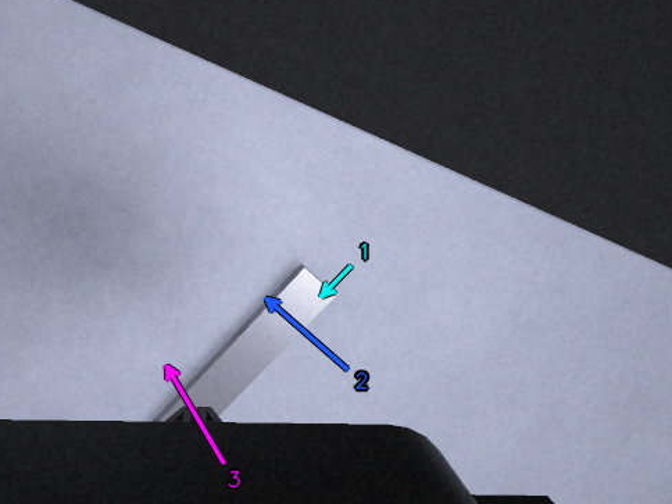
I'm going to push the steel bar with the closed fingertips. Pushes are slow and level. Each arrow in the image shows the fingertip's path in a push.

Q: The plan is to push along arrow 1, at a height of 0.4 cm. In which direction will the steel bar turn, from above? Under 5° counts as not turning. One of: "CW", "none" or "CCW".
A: none
